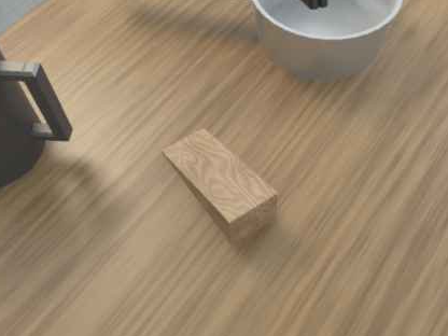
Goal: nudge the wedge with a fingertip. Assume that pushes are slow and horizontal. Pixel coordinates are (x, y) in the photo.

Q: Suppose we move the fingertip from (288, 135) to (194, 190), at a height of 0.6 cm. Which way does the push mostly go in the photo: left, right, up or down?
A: left

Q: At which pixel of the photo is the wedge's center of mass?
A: (226, 188)

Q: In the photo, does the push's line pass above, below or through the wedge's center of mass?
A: Above it

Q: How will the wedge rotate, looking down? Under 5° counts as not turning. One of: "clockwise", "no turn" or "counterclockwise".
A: counterclockwise
